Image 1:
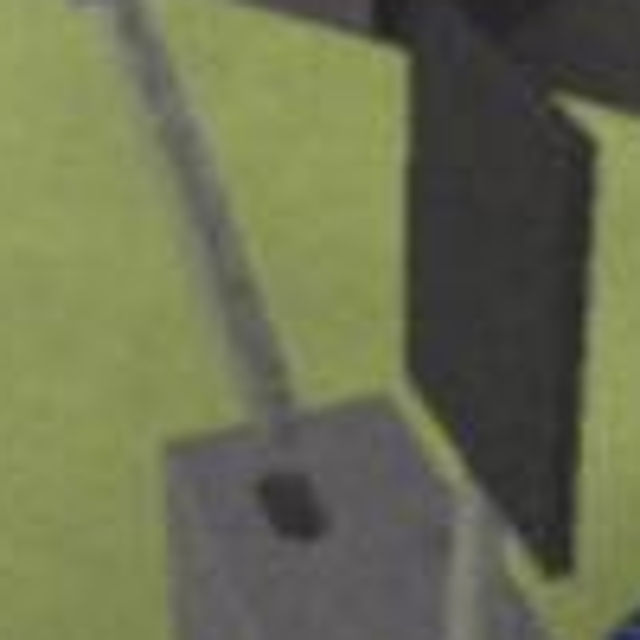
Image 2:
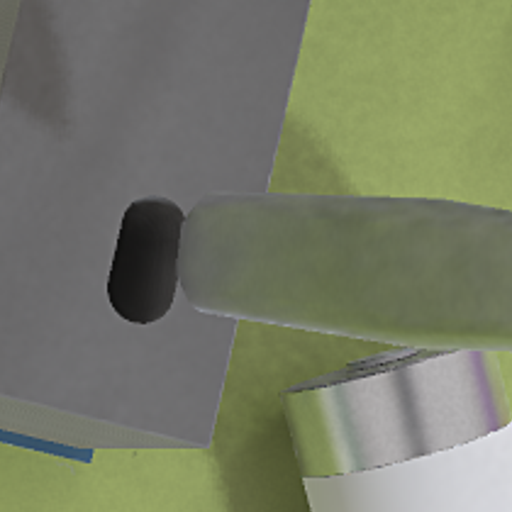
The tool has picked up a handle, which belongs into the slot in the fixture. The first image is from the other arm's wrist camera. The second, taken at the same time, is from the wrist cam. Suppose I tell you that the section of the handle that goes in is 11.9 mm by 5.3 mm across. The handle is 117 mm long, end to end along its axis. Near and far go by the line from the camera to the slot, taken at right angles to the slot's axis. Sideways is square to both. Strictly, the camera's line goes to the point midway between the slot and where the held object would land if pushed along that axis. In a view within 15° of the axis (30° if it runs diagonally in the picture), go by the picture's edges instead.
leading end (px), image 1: (278, 432)
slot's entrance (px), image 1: (293, 504)
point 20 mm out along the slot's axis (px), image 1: (289, 364)
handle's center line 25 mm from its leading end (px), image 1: (211, 253)
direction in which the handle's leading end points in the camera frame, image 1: [0.29, 0.86, 0.43]
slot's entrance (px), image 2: (148, 259)
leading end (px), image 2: (192, 250)
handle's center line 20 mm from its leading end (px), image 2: (302, 261)
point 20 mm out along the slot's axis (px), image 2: (203, 234)
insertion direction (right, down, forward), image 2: [-0.36, -0.02, 0.93]
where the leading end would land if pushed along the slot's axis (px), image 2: (163, 263)
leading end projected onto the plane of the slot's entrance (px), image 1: (280, 508)
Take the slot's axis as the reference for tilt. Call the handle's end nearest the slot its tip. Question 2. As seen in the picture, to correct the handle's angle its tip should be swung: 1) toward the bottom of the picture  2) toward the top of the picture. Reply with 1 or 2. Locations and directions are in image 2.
1
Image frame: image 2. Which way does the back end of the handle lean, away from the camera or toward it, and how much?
Away from the camera, 8 degrees.
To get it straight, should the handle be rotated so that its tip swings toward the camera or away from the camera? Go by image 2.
Away from the camera
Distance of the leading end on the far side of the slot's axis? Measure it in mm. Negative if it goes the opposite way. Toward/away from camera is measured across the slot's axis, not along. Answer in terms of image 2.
1.4
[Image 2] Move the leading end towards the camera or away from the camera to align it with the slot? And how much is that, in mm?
1.4 mm towards
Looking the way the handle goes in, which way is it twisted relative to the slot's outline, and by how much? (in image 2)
Counterclockwise, 9°
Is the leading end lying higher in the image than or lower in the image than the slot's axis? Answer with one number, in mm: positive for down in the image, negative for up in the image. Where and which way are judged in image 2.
1.0
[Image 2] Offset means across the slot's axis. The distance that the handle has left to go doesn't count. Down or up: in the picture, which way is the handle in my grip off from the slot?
down
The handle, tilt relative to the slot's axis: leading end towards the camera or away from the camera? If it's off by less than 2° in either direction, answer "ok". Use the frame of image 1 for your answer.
ok
